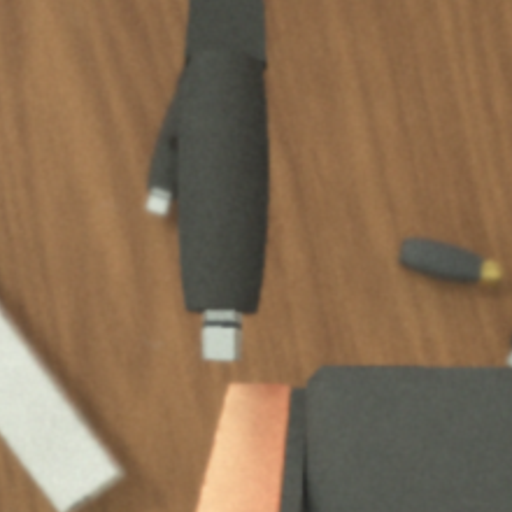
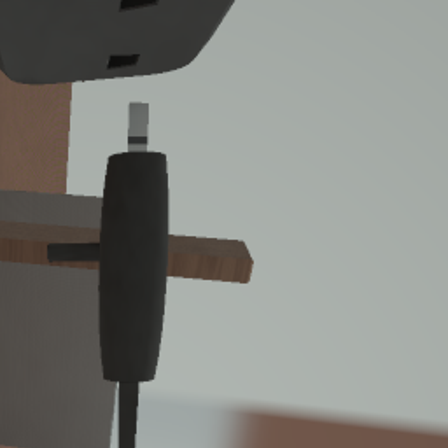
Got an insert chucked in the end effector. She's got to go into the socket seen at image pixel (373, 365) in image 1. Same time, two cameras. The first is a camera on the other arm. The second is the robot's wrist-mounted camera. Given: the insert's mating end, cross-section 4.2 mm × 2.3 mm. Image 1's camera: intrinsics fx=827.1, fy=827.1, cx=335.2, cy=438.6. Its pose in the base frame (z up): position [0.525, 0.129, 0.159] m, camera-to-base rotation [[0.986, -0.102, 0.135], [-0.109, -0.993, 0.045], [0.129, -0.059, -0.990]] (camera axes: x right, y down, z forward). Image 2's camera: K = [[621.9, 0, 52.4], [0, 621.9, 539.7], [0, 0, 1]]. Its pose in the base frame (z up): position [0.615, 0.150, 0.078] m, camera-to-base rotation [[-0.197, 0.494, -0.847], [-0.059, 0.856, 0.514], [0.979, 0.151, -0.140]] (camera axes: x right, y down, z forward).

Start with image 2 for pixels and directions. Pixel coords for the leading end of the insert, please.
(138, 106)

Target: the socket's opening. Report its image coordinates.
(122, 61)

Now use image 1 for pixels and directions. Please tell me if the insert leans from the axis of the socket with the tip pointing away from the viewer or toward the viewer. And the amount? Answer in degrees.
Toward, 3°

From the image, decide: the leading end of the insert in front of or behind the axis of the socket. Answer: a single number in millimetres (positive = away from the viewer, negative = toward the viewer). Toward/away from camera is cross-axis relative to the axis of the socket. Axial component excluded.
-1.8

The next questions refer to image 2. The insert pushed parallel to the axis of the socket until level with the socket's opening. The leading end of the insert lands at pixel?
(138, 100)

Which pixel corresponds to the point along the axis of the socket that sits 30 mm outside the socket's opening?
(129, 387)

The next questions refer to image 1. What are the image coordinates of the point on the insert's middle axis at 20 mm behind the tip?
(224, 171)

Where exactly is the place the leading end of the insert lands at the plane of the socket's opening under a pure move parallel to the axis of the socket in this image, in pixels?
(220, 364)

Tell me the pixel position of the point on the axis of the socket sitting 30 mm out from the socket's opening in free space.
(377, 83)

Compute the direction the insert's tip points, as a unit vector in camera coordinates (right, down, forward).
[-0.02, 1.00, 0.03]

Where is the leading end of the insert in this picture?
(220, 359)

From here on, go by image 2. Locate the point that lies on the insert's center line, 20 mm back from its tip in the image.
(132, 290)

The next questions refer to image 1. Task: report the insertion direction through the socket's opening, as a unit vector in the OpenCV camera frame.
[-0.01, 1.00, 0.09]

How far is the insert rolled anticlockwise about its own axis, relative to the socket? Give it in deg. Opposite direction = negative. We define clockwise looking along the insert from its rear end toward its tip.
5

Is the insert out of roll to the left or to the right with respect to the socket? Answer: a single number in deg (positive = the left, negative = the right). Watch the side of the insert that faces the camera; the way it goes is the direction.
-5

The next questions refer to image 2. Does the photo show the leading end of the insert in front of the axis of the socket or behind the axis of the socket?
Behind

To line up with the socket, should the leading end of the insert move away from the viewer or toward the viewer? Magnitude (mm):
Toward, 16.6 mm
